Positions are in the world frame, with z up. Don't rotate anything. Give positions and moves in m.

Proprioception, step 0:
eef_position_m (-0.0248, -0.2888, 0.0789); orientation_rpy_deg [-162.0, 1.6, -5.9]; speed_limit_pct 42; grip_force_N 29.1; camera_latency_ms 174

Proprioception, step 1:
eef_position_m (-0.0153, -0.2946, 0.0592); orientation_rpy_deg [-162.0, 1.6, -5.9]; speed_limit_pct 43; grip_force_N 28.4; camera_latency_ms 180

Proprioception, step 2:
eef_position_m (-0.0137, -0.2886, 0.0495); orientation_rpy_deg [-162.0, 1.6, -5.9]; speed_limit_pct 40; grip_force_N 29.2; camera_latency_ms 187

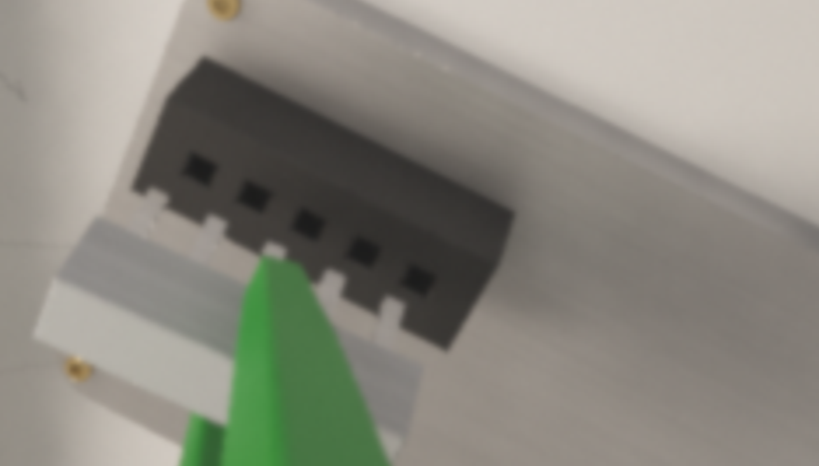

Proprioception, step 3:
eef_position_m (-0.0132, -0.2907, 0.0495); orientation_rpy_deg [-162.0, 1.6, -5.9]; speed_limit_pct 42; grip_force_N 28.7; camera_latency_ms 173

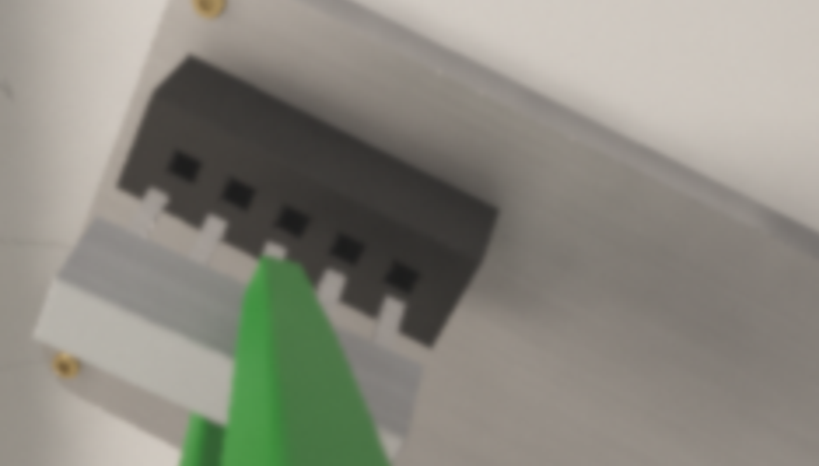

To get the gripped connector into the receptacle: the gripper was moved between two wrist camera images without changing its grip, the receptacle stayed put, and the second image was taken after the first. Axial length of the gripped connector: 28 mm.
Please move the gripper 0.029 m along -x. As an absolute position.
(-0.0422, -0.2907, 0.0495)

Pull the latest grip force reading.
28.7 N

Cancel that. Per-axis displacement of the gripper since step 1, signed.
(0.0021, 0.0039, -0.0097)

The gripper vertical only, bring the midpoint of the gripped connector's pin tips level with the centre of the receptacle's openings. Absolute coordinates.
(-0.0132, -0.2907, 0.0389)
